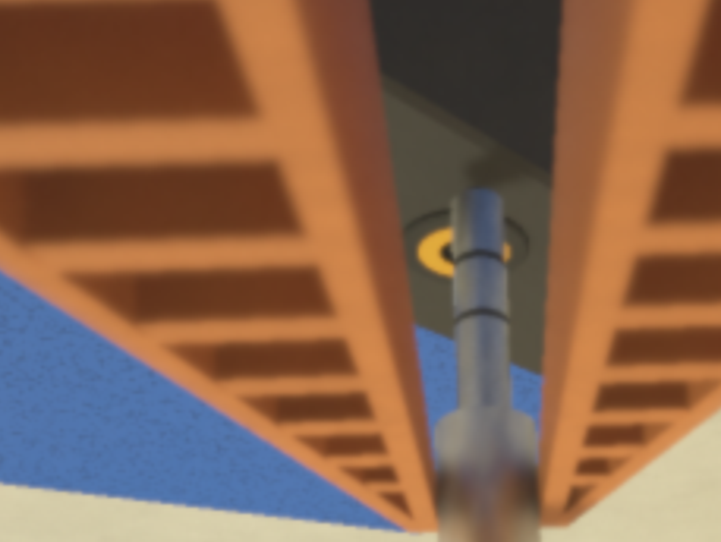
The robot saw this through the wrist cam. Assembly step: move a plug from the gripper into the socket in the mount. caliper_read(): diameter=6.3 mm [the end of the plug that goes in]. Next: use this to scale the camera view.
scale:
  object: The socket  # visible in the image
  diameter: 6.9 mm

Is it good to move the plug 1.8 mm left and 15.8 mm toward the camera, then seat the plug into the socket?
No. That move goes the wrong way. Swing the plug's rear end 4 degrees away from the camera, pivoting on its tip. Shift the plug 1.8 mm left and 15.8 mm away from the camera. Then push it straight in.
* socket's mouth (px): x=464, y=252
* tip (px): x=477, y=198
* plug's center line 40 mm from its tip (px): x=488, y=511
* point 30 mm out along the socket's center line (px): x=468, y=464
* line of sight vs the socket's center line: 60 degrees
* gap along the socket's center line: 2.1 mm
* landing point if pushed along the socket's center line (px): x=476, y=182
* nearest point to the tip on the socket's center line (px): x=464, y=267
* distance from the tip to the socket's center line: 15.9 mm
